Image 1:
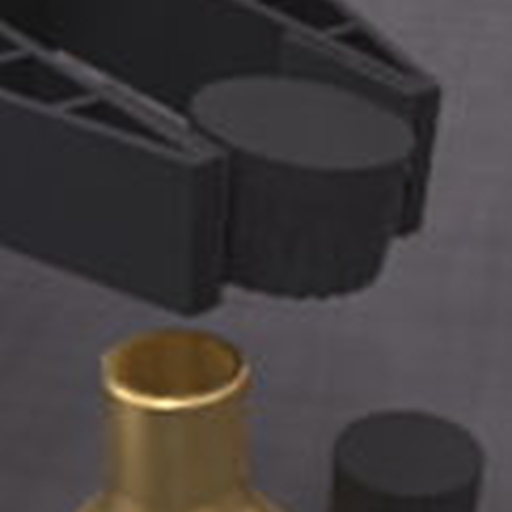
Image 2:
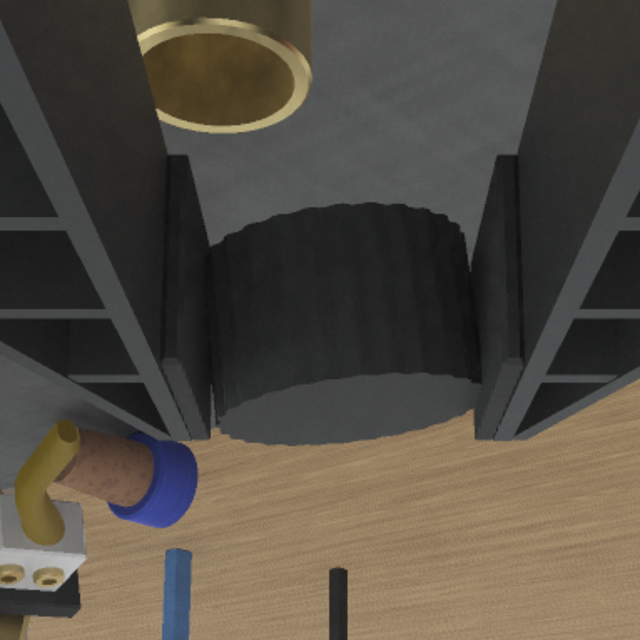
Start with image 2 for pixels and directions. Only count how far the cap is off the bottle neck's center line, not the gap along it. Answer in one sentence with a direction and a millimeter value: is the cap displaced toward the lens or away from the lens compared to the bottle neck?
It is displaced 5 mm away from the lens.
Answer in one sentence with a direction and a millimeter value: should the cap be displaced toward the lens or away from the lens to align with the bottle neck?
It should be displaced 5 mm toward the lens.
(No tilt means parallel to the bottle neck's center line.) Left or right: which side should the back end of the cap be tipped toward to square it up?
Left
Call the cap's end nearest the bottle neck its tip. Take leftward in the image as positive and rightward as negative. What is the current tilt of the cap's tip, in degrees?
7°
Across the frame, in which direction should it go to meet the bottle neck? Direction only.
left
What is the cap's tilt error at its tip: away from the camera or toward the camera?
The tip is off by 5° toward the camera.
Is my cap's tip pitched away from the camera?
No.
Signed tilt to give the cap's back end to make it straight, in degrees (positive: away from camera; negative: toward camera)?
-5°
